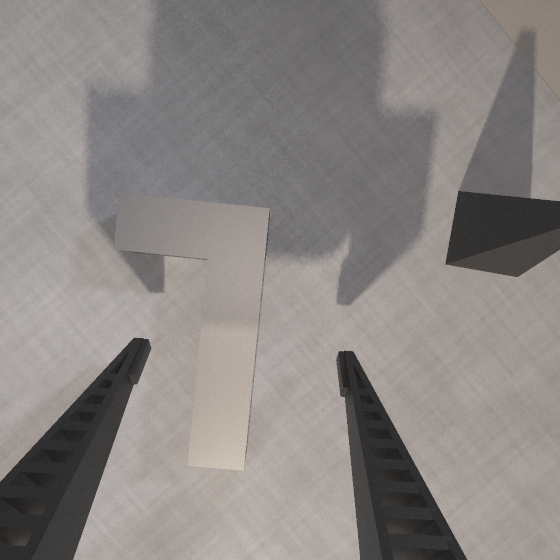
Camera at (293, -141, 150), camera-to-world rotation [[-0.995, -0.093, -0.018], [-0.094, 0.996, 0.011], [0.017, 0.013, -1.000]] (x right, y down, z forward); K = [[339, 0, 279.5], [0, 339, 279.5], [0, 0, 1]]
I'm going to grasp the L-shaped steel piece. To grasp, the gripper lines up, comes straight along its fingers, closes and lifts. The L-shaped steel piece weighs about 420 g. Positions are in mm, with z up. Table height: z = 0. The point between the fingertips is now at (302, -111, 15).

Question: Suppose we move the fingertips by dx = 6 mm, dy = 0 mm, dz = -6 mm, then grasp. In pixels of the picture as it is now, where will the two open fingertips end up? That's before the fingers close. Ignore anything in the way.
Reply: (140, 338) and (319, 349)

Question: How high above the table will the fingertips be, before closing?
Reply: 9 mm

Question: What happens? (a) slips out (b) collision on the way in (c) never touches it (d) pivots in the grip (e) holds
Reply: e

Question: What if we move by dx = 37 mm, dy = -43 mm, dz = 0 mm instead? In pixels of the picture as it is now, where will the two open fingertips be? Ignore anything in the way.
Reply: (66, 225) and (255, 238)

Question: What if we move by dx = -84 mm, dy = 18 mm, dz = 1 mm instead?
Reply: (358, 409) and (542, 420)

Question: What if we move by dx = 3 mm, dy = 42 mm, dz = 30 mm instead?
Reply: (95, 496) and (333, 509)
